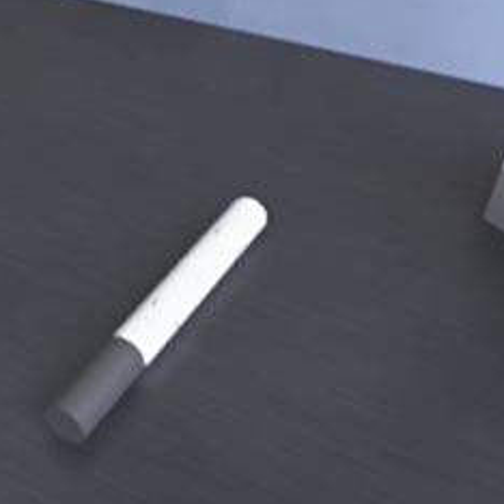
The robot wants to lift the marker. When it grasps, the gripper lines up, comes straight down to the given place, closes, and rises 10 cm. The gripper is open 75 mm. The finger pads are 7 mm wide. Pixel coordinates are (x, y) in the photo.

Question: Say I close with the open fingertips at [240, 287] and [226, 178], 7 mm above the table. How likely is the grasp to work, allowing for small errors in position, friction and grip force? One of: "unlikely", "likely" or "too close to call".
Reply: unlikely
